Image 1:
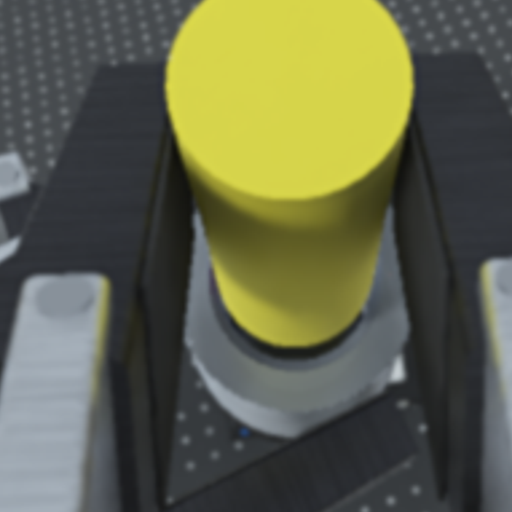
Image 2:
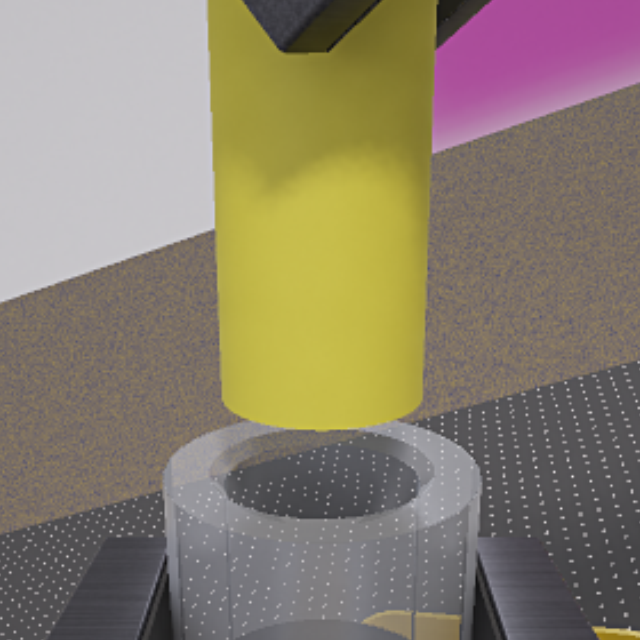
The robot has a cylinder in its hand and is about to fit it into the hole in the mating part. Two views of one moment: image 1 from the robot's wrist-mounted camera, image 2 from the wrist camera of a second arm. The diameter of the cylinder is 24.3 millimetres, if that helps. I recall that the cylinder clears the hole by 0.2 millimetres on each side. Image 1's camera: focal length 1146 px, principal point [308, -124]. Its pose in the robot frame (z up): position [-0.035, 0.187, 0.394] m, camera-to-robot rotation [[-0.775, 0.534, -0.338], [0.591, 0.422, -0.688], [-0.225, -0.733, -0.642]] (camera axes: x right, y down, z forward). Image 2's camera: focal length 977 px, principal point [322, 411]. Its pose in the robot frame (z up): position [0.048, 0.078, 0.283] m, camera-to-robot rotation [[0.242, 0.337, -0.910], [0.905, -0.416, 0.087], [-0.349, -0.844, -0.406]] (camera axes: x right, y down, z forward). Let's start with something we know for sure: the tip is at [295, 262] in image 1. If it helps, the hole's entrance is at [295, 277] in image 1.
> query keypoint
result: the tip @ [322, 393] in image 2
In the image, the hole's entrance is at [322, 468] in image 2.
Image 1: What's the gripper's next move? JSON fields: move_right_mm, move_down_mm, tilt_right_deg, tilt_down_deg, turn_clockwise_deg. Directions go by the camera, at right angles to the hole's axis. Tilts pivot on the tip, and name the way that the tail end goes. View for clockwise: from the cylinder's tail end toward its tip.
{"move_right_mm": 0.0, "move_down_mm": 0.0, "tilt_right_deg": 0, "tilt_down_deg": 0, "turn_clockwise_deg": 0}

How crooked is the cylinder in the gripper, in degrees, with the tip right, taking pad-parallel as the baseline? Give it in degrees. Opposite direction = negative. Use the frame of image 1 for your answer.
0
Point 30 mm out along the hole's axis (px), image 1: [294, 227]
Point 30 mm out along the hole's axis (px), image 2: [322, 227]
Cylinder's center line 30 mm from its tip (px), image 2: [322, 138]
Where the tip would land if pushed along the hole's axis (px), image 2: [322, 468]
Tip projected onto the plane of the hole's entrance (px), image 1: [295, 277]

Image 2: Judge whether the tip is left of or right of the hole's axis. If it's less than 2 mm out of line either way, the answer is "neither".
neither
